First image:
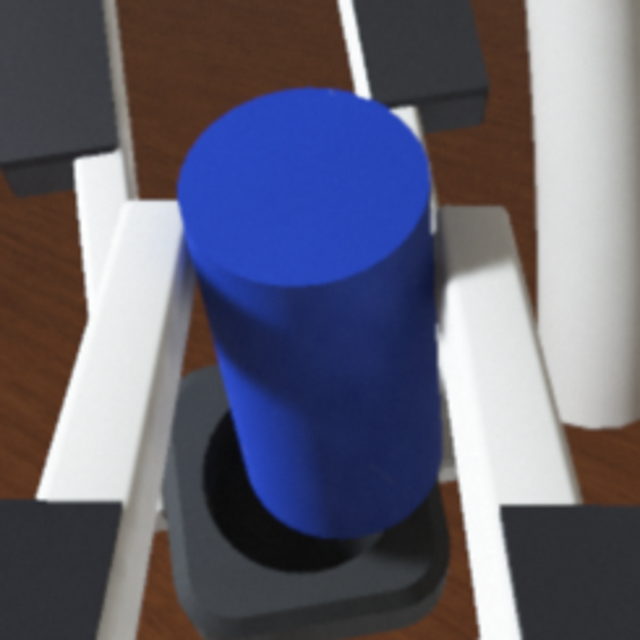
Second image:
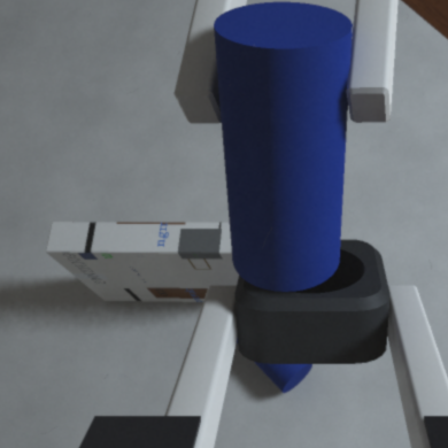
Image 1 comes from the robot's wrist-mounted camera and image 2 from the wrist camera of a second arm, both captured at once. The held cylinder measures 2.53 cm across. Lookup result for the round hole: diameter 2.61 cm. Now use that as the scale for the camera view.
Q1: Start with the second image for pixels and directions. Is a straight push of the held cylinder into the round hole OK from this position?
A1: No. Tilt the held cylinder's back end 13 degrees away from the viewer, pivoting on its tip. Shift the held cylinder 5.8 mm to the right and 1.1 mm away from the viewer. Then guide it straight in.
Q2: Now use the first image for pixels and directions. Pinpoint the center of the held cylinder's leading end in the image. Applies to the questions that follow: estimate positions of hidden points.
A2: (344, 446)
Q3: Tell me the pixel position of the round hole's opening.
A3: (302, 471)
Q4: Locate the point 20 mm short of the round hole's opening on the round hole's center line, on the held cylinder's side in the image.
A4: (294, 425)
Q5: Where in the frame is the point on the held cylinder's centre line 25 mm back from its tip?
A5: (327, 340)
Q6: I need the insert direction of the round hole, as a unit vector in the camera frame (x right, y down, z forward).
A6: [0.02, 0.46, 0.89]
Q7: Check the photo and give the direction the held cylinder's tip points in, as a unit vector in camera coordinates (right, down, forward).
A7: [0.07, 0.64, 0.77]
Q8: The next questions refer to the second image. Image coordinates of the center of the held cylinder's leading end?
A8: (286, 256)
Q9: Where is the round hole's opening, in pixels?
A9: (310, 267)
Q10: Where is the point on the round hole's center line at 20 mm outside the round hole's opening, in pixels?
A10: (310, 188)
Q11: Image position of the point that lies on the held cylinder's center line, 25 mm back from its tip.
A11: (285, 163)
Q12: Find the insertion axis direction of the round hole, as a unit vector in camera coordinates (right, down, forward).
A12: [0.00, 0.89, 0.45]
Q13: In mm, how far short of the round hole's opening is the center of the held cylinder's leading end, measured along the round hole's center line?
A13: 3.6 mm
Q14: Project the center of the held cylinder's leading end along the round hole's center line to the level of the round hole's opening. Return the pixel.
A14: (286, 269)
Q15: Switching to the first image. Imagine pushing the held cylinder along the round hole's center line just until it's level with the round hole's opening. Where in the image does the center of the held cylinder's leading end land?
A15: (344, 454)
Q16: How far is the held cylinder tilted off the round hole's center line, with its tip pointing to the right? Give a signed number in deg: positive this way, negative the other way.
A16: 1
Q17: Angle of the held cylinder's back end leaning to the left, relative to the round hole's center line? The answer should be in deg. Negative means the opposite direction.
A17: 1
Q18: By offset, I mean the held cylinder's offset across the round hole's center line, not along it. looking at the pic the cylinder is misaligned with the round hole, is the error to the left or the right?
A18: to the right
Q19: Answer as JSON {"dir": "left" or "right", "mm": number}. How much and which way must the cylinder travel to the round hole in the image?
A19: {"dir": "left", "mm": 5.7}
